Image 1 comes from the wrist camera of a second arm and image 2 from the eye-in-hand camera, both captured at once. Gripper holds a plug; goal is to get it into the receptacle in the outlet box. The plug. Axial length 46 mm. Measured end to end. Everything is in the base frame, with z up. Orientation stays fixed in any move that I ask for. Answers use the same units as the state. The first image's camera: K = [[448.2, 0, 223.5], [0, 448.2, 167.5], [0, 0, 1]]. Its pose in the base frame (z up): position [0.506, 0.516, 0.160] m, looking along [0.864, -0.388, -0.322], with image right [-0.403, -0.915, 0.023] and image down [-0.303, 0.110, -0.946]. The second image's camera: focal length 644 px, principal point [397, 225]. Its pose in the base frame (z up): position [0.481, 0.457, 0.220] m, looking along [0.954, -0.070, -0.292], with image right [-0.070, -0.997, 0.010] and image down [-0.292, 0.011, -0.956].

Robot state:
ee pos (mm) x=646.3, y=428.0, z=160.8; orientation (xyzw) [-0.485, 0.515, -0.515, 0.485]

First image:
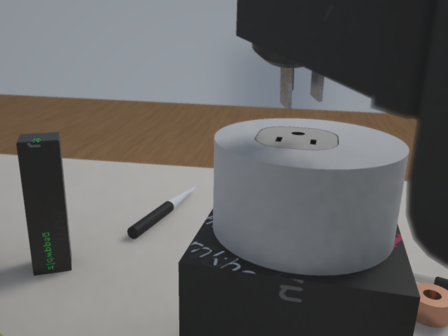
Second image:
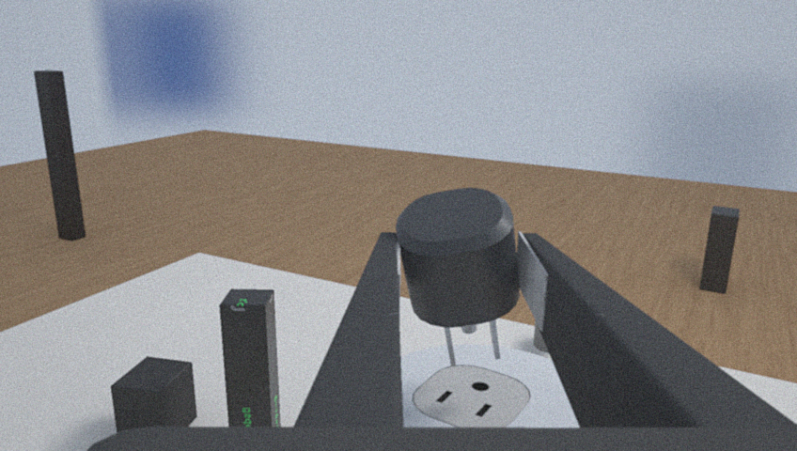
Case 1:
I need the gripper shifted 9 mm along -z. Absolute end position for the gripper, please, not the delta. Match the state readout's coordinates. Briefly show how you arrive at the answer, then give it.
Now at x=646.3, y=428.0, z=160.8
Move by x=0.0, y=0.0, z=-9.0
x: 646.3 + 0.0 = 646.3
y: 428.0 + 0.0 = 428.0
z: 160.8 - 9.0 = 151.8
Answer: x=646.3, y=428.0, z=151.8
